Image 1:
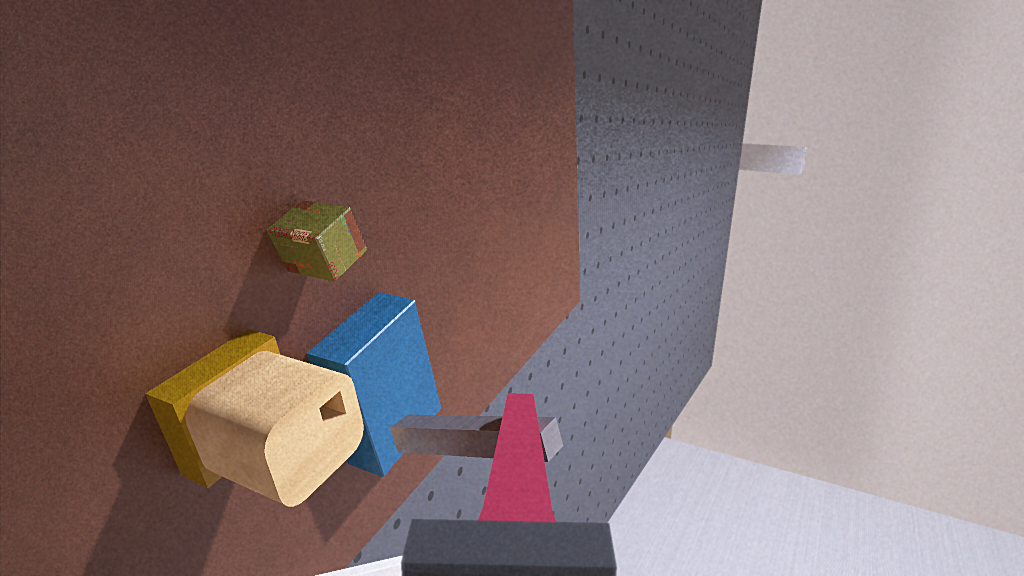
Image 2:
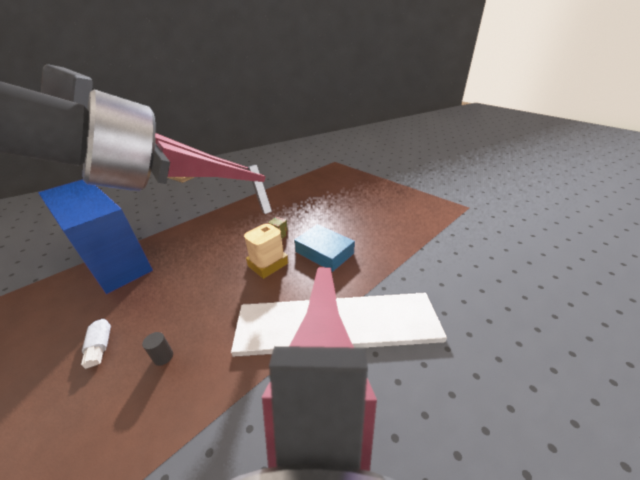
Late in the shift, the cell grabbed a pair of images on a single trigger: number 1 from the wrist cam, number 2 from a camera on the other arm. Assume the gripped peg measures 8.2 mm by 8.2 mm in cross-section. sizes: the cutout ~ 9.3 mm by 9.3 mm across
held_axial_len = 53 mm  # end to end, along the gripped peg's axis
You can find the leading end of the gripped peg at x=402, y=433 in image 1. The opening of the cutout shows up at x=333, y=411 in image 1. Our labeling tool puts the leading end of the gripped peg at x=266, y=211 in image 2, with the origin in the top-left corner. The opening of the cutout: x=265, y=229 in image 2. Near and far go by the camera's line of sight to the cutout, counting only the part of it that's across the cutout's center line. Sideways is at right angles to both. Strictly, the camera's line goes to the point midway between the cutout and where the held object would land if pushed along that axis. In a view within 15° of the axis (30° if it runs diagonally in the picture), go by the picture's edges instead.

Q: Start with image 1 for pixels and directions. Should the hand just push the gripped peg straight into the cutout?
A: No. Swing the gripped peg's back end 11° down in the image and 13° away from the camera, pivoting on its tip. Roll it 9° counterclockwise, as seen from its back end. Move the gripped peg 5.1 mm towards the camera. Then guide it straight in.
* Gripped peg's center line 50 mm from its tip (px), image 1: x=542, y=438
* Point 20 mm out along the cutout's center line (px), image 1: x=383, y=428
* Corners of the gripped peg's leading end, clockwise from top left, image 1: x=389, y=427, x=407, y=414, x=415, y=438, x=397, y=452
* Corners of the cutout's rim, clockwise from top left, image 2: x=260, y=229, x=266, y=226, x=271, y=229, x=264, y=232
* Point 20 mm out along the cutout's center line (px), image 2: x=262, y=214
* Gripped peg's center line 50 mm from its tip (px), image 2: x=252, y=168
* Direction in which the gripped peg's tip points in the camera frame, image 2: [0.23, 0.89, 0.39]
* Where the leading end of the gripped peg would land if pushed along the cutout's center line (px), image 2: x=269, y=229
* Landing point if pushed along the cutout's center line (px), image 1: x=343, y=412

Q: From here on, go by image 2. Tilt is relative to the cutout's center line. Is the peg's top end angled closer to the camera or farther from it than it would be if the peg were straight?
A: It's angled farther from the camera.

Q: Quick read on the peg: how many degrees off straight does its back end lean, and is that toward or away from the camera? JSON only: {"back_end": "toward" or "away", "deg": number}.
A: {"back_end": "away", "deg": 15}
